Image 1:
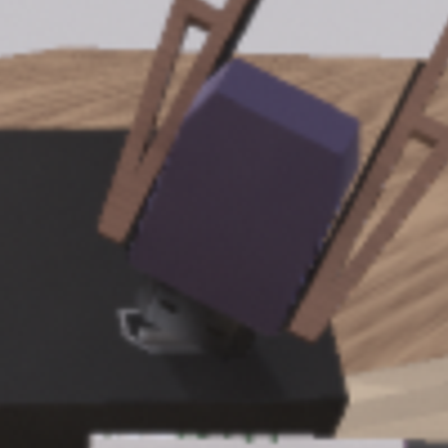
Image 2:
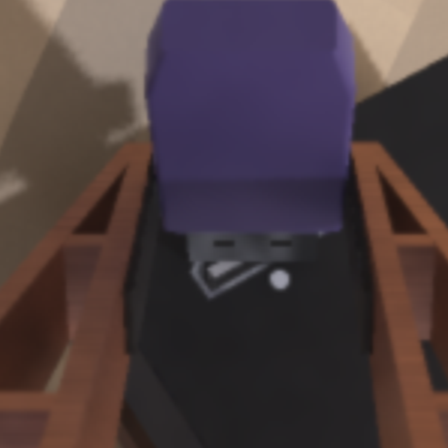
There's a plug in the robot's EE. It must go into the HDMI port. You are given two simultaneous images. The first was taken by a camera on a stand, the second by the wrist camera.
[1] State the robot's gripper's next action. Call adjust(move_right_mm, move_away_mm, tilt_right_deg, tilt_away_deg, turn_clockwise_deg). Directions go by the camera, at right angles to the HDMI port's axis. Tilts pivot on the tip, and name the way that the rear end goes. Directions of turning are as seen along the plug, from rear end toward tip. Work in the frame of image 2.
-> adjust(0.1, 0.0, 2, 1, -33)
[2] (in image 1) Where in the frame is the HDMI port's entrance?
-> (188, 329)
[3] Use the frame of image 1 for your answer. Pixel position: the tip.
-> (190, 327)
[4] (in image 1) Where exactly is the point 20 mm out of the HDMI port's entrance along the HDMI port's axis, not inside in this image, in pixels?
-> (228, 222)
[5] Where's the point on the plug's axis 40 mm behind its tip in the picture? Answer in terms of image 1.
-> (288, 105)
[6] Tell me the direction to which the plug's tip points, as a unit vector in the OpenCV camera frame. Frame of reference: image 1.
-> [-0.26, 0.62, 0.74]
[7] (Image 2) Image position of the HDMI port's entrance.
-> (253, 245)
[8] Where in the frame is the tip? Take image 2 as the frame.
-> (253, 244)
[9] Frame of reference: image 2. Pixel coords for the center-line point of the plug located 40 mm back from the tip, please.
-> (249, 24)
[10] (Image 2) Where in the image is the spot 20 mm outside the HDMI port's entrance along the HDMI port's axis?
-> (259, 147)
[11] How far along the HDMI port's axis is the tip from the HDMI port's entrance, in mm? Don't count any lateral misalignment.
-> 0.4 mm
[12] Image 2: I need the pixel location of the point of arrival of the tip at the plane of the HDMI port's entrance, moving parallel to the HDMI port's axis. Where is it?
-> (253, 245)
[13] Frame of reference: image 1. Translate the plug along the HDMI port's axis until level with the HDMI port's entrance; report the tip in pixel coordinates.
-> (189, 329)
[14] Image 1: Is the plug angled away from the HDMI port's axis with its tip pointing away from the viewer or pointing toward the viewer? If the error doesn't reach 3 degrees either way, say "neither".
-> neither
